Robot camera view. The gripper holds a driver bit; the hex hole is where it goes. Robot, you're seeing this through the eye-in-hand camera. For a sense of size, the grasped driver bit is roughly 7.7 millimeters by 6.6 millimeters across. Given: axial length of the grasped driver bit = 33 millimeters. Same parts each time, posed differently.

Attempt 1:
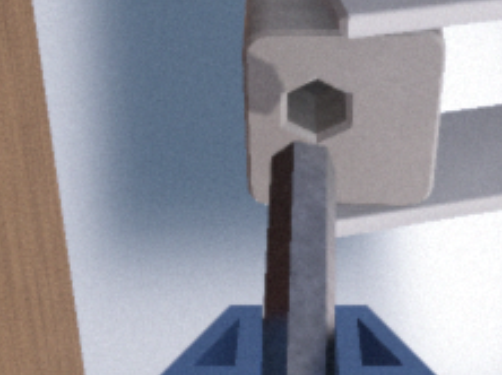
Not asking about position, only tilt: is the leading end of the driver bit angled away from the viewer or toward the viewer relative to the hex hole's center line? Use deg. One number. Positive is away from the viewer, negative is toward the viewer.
-9

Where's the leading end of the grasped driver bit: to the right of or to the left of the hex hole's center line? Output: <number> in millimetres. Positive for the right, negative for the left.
-1.6
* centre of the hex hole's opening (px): (316, 110)

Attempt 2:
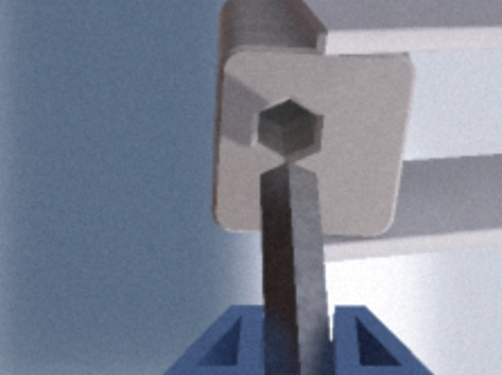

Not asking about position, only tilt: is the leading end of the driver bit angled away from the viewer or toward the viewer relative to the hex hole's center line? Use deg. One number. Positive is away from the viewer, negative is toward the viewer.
-7

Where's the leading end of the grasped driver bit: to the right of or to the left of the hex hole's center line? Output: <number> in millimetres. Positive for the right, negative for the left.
-0.6
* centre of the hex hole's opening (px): (287, 131)

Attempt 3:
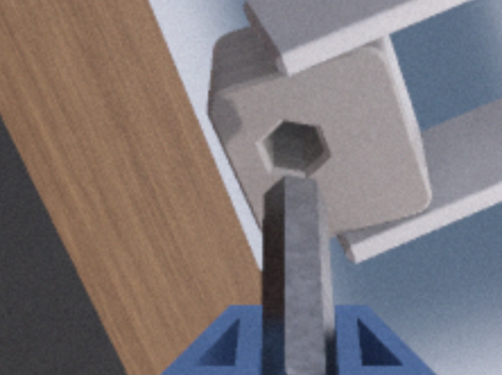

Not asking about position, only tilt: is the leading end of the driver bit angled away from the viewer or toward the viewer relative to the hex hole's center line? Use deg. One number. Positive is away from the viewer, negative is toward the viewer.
0

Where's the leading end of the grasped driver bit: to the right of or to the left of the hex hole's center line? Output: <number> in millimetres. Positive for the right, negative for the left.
0.1
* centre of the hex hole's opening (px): (293, 149)

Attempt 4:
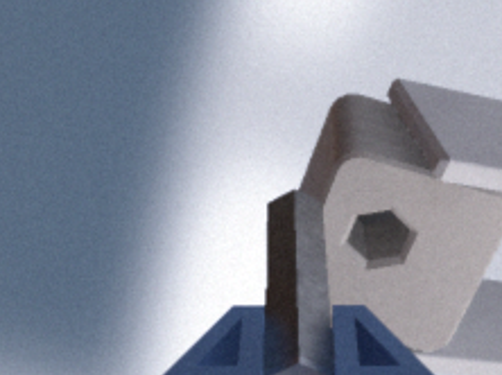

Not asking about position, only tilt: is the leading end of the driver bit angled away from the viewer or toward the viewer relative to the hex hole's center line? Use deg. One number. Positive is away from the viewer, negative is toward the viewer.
3

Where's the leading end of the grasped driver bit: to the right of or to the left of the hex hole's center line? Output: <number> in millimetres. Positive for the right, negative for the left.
-10.1
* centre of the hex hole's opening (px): (378, 239)

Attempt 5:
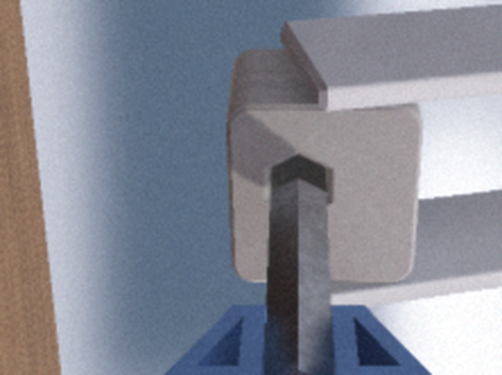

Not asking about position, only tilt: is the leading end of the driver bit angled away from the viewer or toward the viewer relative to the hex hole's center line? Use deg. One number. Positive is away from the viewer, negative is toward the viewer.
0

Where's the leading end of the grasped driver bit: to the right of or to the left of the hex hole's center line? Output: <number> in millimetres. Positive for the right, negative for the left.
0.0
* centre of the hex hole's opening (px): (298, 185)

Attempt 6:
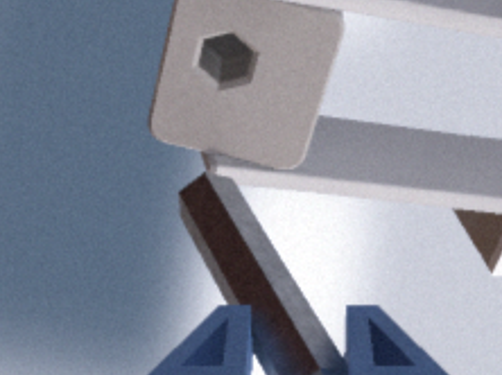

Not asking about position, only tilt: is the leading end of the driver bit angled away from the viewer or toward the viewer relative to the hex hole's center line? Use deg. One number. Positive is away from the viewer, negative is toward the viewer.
-3

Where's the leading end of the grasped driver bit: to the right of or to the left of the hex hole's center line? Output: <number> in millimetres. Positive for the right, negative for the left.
-0.3
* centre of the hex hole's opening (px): (225, 60)

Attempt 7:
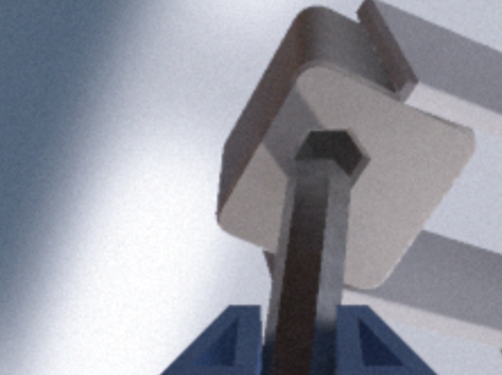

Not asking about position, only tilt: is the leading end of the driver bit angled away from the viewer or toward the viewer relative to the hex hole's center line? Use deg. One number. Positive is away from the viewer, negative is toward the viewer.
-9

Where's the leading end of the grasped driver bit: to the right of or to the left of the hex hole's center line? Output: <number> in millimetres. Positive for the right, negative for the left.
-1.2
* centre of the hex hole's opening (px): (328, 160)

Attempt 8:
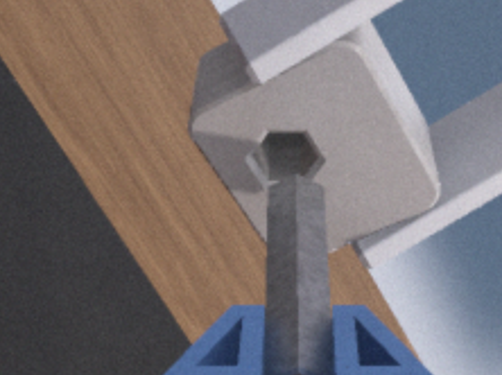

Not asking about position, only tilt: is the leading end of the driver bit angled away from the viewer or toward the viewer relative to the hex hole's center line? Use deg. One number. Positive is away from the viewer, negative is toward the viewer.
-1

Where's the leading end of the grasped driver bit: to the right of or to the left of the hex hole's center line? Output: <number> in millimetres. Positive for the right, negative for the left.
1.3
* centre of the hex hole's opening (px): (285, 160)
